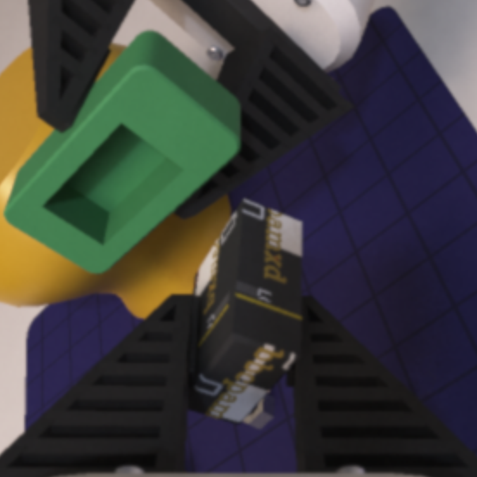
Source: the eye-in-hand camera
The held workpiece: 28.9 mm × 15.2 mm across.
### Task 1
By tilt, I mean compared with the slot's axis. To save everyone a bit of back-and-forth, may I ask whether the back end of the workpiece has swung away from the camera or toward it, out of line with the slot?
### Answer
Away

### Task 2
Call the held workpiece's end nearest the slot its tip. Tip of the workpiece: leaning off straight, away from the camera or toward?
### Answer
Toward

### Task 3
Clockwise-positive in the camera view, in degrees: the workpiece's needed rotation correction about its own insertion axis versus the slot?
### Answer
18°

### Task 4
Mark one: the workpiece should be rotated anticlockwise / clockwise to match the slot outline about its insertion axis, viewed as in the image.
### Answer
clockwise

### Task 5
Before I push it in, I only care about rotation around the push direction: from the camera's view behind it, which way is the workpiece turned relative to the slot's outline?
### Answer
Counterclockwise

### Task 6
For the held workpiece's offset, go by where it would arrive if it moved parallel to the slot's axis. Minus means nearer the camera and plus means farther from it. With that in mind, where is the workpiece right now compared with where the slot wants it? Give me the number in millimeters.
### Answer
+10.4 mm

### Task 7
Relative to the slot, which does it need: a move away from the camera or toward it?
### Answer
toward

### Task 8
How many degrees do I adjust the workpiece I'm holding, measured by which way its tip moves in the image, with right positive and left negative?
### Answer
-3°

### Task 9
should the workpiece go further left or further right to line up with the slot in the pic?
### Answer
further left

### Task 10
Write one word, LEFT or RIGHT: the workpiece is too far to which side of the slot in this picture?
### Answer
RIGHT

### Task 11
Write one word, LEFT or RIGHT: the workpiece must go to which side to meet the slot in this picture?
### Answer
LEFT

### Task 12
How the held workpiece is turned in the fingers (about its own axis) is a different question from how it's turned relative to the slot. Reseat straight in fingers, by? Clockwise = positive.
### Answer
-25°

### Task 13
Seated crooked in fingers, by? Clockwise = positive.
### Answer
+25°
